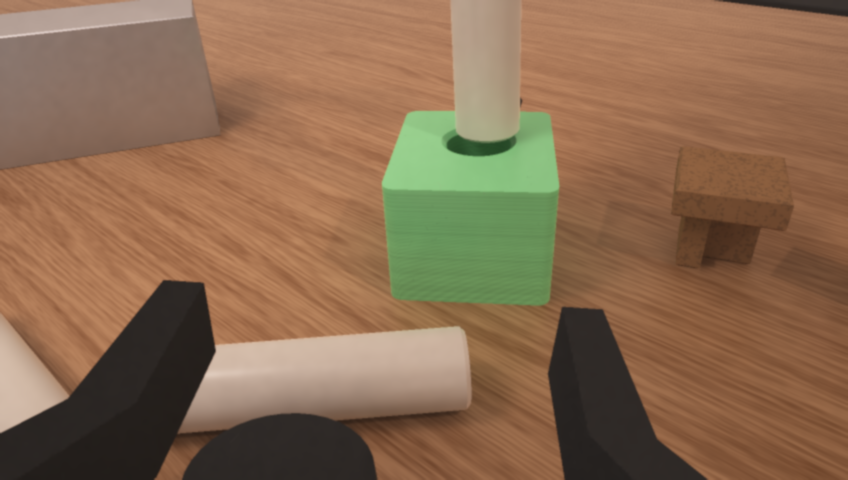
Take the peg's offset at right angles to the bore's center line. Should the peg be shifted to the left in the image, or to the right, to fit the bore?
It should be shifted to the left.
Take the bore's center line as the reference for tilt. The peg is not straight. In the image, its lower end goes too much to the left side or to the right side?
right
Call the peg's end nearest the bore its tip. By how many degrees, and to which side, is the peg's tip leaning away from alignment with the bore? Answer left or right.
2 degrees, right
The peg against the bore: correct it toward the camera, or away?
toward the camera
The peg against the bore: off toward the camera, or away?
away
